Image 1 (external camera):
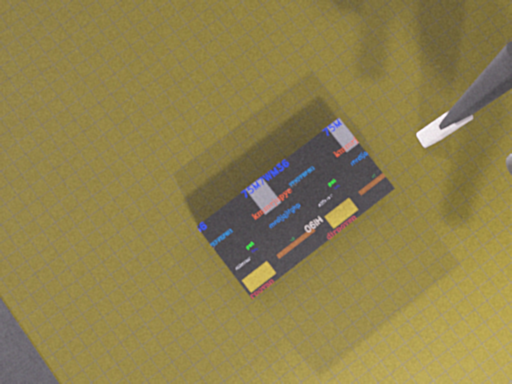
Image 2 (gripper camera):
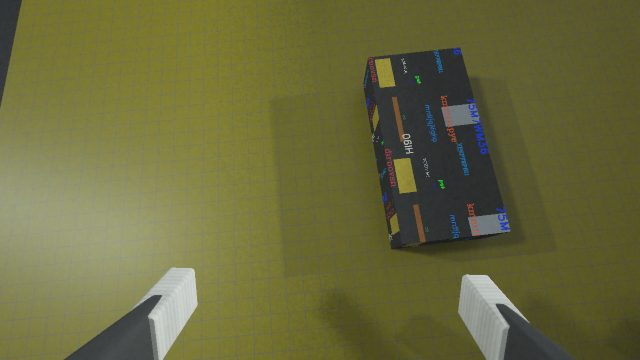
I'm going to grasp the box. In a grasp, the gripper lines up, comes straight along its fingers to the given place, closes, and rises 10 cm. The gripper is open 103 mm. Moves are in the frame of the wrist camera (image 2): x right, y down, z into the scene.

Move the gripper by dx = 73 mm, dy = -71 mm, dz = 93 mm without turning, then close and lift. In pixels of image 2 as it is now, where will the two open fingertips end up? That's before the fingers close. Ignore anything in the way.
[355, 137] and [510, 140]

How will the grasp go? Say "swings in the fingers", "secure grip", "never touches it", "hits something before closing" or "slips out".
secure grip
